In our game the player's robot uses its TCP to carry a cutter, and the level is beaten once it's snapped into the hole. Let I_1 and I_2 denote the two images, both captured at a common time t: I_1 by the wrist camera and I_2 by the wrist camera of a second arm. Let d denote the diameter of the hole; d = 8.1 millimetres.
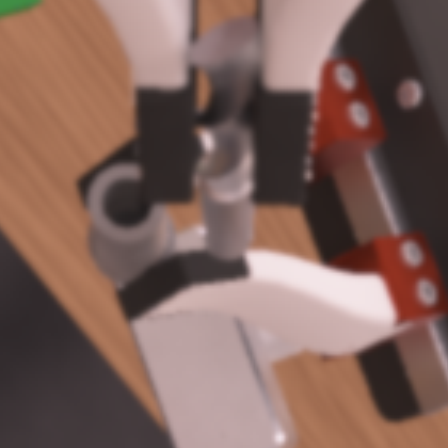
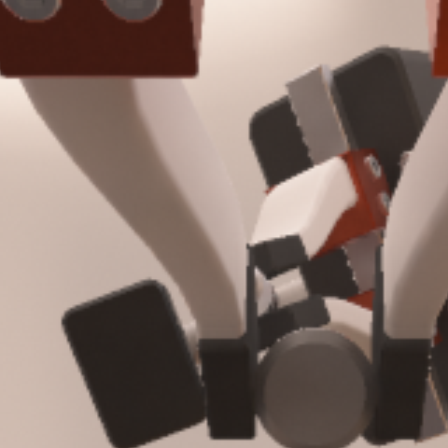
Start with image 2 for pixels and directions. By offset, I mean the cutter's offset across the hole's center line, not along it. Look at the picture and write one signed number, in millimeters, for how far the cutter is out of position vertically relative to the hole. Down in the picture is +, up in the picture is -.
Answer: -12.4 mm

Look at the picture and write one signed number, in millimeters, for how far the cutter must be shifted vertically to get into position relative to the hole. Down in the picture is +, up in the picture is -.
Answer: +12.4 mm

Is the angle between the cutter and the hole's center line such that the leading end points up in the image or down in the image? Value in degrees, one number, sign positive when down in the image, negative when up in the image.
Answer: -3

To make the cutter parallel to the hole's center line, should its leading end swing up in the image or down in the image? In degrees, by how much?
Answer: down, 3 deg
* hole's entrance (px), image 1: x=127, y=202
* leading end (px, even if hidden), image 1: x=228, y=237
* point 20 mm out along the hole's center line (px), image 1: x=122, y=162
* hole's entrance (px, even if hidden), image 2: x=314, y=376
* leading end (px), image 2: x=236, y=285
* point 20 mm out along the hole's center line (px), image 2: x=314, y=366
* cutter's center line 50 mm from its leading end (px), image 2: x=255, y=298
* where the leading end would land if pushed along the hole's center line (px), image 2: x=234, y=285
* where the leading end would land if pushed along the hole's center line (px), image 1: x=227, y=242
